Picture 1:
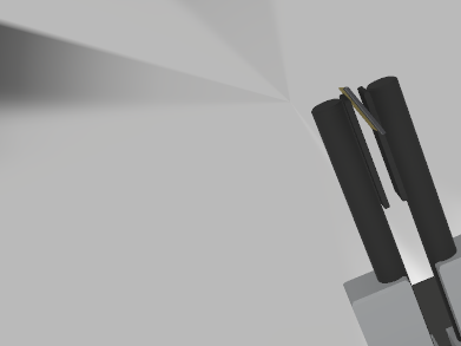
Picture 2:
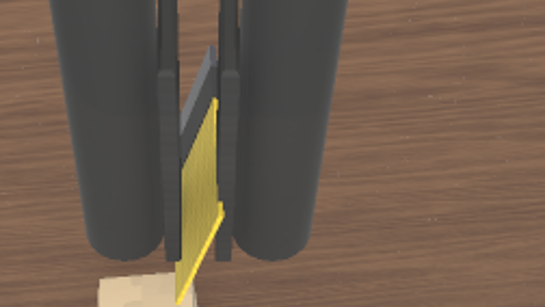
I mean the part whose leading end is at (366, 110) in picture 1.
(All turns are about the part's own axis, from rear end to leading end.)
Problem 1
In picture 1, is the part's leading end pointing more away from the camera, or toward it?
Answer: toward
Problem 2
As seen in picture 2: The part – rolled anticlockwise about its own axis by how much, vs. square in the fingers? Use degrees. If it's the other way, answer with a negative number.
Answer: -17.8
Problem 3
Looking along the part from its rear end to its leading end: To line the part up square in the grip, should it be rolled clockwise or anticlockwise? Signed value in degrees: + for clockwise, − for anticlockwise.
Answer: -17.8
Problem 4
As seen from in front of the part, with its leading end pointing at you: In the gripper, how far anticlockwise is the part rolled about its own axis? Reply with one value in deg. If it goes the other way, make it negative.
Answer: 17.8
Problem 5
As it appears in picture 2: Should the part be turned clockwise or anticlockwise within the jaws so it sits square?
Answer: anticlockwise
